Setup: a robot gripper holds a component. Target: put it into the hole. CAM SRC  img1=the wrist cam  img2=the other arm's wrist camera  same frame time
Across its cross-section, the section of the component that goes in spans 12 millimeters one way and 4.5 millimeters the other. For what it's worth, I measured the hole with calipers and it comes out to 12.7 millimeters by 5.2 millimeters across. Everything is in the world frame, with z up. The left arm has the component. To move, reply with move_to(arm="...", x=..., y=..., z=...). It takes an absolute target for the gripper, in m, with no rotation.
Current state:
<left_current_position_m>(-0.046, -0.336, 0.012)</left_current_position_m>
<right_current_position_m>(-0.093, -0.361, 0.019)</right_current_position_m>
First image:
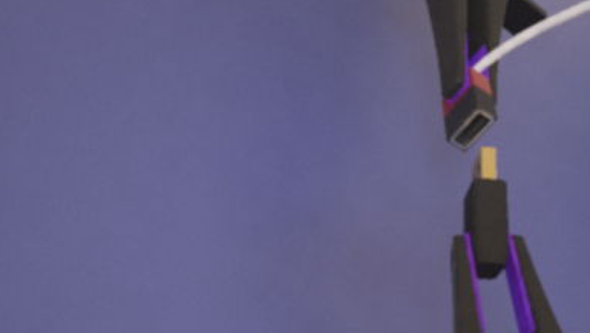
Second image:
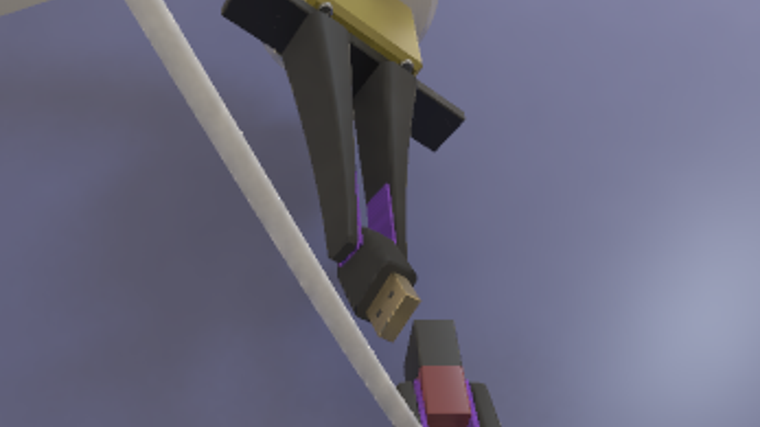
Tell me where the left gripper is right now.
(-0.046, -0.336, 0.012)
